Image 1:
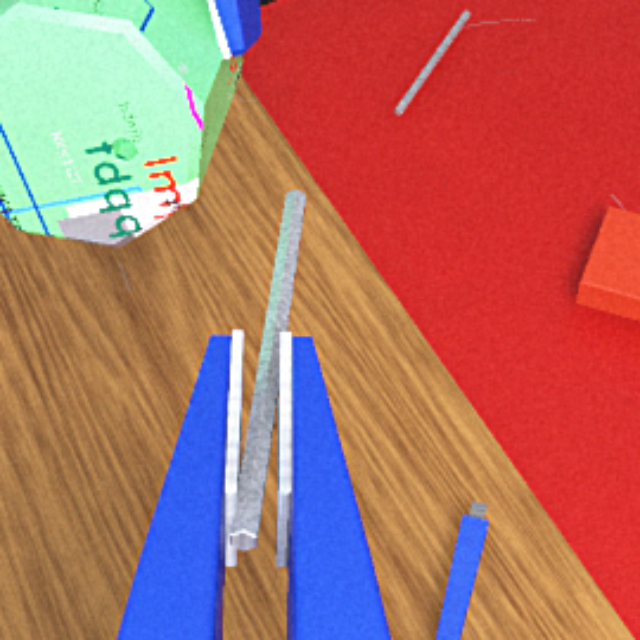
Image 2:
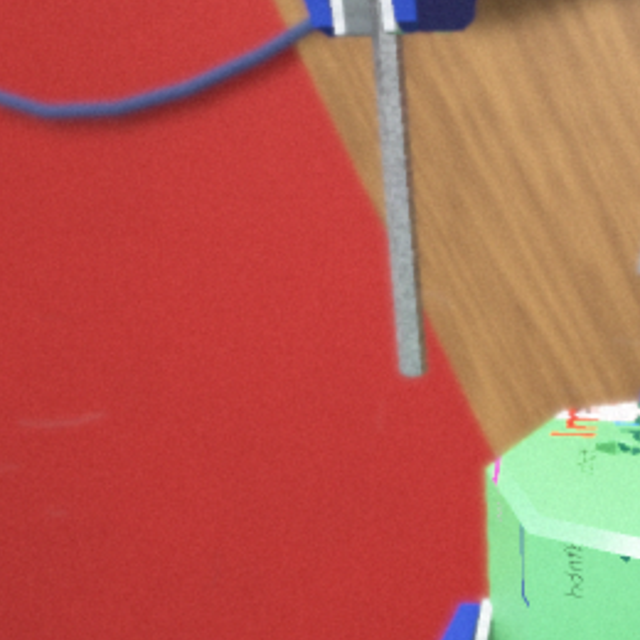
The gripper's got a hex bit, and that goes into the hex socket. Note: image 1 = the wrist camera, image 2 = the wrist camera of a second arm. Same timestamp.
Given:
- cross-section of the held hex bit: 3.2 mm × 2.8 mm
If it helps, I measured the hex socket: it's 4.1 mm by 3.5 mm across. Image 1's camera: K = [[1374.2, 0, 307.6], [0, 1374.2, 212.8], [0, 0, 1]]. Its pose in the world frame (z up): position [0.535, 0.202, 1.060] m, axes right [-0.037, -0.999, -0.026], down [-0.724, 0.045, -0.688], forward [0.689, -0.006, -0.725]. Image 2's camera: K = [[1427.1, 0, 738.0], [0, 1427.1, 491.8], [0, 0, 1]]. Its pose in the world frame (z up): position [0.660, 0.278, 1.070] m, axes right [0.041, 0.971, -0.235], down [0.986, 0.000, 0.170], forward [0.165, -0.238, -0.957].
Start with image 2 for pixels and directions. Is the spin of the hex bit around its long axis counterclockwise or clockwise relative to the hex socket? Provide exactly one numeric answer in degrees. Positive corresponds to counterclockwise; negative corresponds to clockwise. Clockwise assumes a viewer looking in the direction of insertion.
-18

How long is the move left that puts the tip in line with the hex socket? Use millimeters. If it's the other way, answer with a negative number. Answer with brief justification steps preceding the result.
Tip at [414, 373], hex socket at [614, 446]
Gap along the axis ≈ 3.5 mm
Pushed straight in, it lands at [415, 401]
Its miss has a component of 197.4 px left
Scale that way ≈ 8.97 px/mm
Offset = 197.4 / 8.97 = 22.0 mm
So: -22.0

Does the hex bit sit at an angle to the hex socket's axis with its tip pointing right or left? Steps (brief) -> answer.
Tip at [414, 373]
30 mm back along its center line: [392, 106]
If it were straight, that would be at [399, 108]
The difference has a component of 8.0 px left
At about 9.65 px/mm, that's 8.0 / 9.65 = 0.8 mm
Its rear end leans asin(0.8 / 30) = 2° that way, so its tip points right
So: right

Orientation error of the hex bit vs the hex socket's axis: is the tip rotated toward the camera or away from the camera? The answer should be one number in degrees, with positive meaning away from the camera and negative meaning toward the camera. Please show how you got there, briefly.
If it were straight, the hex bit would be seen about 69° from end-on
It's seen about 72° from end-on
Its rear end leans 72 - 69 = 3° away from the camera, so its tip points toward the camera
So: -3

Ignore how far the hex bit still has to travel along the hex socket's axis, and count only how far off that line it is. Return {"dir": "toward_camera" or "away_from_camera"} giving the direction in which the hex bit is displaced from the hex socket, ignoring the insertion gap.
{"dir": "away_from_camera"}

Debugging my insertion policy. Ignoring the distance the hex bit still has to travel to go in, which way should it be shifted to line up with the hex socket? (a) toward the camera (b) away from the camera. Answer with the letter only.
a
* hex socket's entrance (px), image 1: [123, 150]
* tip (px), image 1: [296, 197]
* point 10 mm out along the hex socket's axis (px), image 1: [107, 186]
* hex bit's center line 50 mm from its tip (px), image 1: [258, 440]
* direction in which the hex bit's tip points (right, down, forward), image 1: [0.08, -0.56, 0.83]
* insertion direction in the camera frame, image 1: [0.12, -0.53, 0.84]
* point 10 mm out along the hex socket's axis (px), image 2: [615, 360]
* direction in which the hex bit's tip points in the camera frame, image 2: [-0.01, 0.92, 0.39]
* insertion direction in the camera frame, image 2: [-0.05, 0.90, 0.43]
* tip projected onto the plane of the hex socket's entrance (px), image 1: [299, 185]
